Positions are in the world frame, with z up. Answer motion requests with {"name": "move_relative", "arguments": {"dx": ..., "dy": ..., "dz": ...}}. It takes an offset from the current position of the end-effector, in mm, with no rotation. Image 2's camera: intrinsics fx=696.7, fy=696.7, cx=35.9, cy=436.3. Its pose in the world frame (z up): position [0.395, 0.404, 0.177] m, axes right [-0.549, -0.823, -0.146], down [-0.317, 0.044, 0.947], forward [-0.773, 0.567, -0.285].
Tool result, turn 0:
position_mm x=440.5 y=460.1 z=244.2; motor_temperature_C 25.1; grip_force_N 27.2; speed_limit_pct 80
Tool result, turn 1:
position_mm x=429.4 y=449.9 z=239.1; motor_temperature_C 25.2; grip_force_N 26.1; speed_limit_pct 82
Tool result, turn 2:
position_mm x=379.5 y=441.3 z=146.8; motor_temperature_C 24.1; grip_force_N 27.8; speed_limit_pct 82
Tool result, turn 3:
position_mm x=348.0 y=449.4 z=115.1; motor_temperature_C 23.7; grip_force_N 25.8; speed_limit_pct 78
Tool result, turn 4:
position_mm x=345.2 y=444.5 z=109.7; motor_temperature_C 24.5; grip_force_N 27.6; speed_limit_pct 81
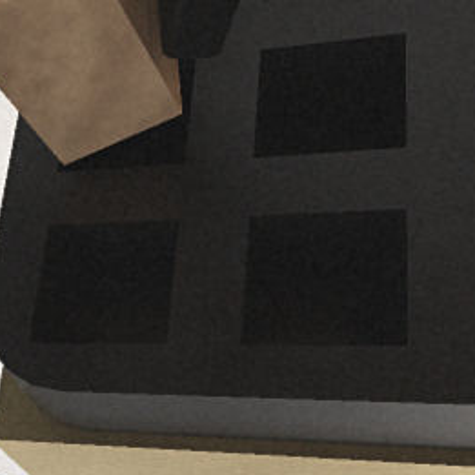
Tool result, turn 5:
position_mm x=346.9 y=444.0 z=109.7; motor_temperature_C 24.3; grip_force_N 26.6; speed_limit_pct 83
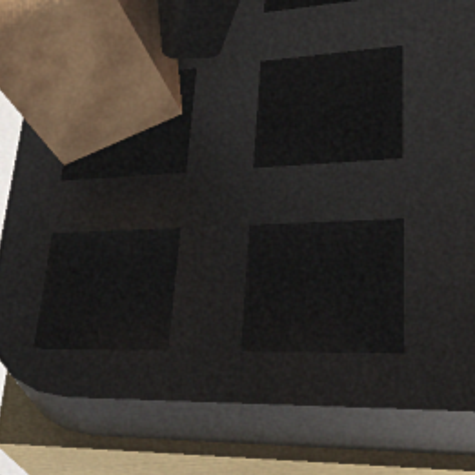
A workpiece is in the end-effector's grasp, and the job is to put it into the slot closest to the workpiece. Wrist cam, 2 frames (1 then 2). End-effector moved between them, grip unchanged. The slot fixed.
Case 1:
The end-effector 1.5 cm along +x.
{"name": "move_relative", "arguments": {"dx": 15.0, "dy": 0.0, "dz": 0.0}}
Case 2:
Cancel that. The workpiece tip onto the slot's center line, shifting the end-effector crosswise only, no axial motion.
{"name": "move_relative", "arguments": {"dx": 0.0, "dy": -0.1, "dz": 0.0}}
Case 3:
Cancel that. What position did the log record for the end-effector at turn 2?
x=379.5 y=441.3 z=146.8
